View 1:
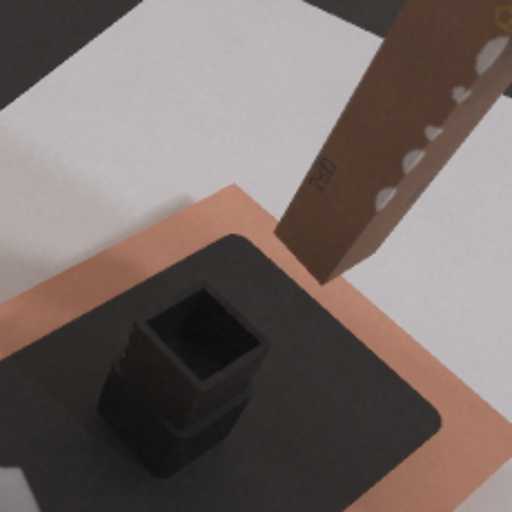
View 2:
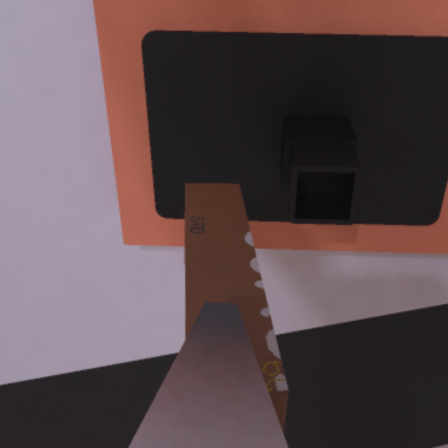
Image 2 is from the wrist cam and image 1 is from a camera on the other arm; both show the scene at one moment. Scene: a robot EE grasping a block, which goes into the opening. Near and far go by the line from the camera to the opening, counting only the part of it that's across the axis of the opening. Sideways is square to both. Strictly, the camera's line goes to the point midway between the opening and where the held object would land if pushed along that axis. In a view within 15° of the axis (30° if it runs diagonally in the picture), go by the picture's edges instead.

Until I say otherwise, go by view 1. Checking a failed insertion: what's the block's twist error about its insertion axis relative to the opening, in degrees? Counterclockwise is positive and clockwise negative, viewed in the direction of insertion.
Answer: -3°
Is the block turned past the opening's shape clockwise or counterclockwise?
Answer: clockwise
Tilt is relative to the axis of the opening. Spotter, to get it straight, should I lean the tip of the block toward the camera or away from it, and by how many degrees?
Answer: Toward the camera, 10°
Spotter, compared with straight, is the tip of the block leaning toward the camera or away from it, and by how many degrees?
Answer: Away from the camera, 10°
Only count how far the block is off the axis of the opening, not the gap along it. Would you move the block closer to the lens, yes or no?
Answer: Yes
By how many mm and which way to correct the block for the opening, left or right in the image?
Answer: 15 mm left
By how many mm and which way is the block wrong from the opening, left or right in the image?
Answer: 15 mm right
